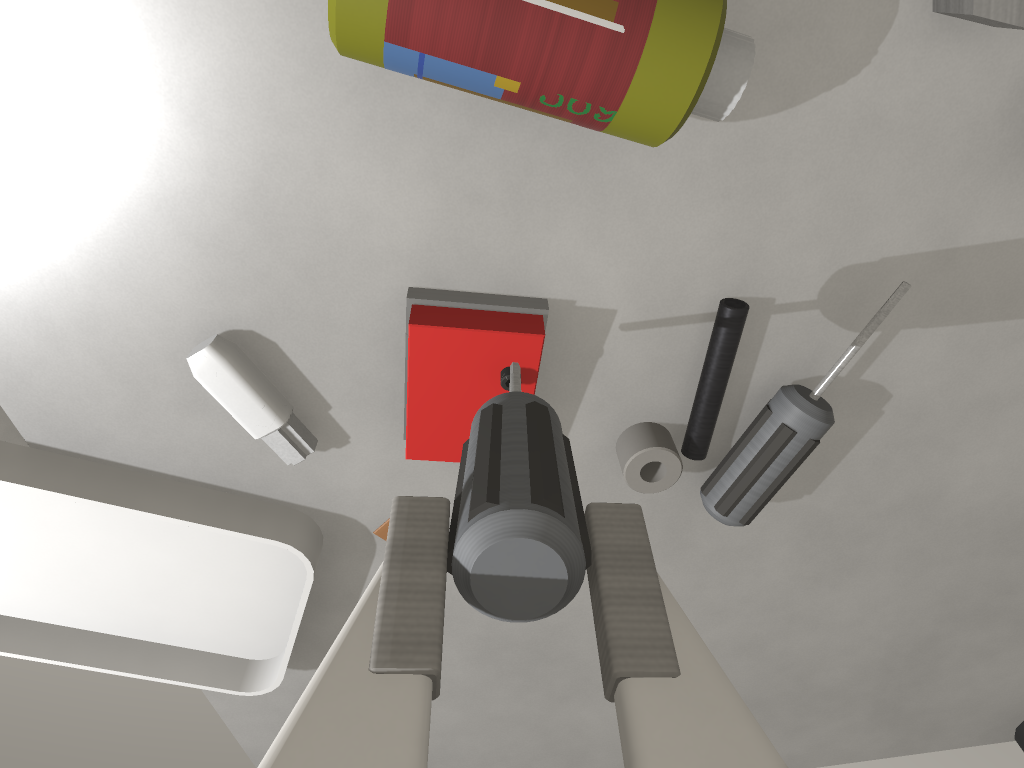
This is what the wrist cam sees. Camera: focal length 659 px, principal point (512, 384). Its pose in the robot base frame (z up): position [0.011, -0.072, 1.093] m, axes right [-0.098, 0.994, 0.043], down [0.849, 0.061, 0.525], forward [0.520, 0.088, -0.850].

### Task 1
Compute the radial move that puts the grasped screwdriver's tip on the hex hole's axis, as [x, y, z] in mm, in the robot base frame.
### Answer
[9.8, -0.1, -1.2]

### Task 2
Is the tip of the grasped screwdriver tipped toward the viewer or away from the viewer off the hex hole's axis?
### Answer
away

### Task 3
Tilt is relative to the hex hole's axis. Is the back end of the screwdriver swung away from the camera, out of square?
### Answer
No

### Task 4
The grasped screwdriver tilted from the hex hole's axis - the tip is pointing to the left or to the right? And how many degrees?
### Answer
right, 1 degree

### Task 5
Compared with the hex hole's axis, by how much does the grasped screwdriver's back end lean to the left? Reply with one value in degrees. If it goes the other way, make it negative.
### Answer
1

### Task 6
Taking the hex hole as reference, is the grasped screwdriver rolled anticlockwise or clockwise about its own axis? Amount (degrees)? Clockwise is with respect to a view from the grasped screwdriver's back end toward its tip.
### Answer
Can't tell exactly from this view: probably between 20 degrees clockwise and 11 degrees anticlockwise. I'd look again from closer, or from another side.

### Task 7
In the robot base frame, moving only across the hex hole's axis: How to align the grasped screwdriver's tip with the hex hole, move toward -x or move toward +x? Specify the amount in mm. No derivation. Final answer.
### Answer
+x, 10 mm

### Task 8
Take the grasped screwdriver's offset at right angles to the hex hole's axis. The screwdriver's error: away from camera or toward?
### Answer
Toward the camera.

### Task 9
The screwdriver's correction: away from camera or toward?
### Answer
Away from the camera.

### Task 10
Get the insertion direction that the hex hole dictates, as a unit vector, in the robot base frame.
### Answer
[-0.12, 0.00, -0.99]

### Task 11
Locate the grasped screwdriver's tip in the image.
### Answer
(515, 366)

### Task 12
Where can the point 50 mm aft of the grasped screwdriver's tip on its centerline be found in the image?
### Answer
(516, 436)

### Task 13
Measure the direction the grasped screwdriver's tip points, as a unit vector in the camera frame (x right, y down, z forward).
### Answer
[0.00, -0.34, 0.94]

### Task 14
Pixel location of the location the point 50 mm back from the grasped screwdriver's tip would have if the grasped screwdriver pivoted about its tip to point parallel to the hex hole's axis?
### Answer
(522, 494)

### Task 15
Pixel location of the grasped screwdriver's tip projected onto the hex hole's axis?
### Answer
(511, 392)

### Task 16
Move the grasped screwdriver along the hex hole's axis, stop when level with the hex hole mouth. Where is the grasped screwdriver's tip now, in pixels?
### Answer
(514, 358)

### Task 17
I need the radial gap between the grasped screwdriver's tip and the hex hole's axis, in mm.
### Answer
10 mm
